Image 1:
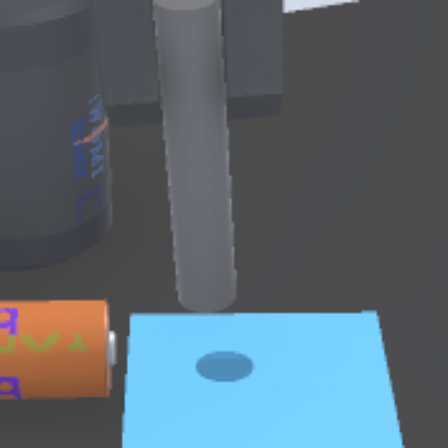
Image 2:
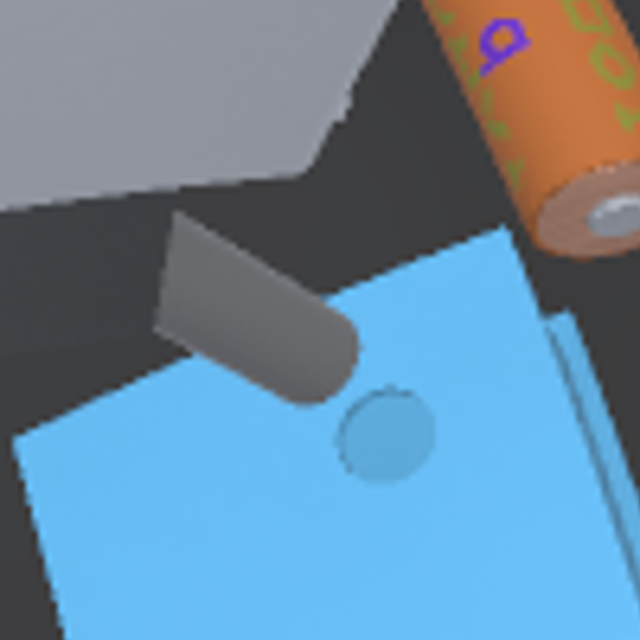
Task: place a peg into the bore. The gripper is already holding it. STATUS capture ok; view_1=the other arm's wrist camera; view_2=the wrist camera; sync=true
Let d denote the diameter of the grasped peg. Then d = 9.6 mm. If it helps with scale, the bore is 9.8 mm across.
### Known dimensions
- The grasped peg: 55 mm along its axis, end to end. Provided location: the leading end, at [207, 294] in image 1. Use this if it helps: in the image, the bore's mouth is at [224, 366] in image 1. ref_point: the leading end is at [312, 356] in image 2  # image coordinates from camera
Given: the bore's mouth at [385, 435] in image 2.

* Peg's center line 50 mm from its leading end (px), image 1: [188, 23]
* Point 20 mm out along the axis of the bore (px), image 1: [224, 262]
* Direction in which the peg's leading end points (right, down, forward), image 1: [0.05, 0.76, 0.65]
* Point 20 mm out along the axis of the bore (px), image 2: [296, 359]
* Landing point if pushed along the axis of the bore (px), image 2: [374, 411]
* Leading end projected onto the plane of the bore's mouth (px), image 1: [207, 367]
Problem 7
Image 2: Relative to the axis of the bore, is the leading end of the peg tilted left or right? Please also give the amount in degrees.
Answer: Right, 9 deg
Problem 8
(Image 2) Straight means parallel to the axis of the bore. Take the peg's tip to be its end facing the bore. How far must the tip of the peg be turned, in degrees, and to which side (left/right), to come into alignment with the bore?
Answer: 9 degrees, left
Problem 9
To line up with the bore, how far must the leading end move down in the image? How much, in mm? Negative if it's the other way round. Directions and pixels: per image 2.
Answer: 2.7
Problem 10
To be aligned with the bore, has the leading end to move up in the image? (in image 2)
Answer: No
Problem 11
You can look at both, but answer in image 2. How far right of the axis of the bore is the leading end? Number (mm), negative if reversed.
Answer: -1.0
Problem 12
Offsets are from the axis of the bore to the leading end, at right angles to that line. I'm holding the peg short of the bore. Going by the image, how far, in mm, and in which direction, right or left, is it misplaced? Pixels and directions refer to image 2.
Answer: 1.0 mm, left
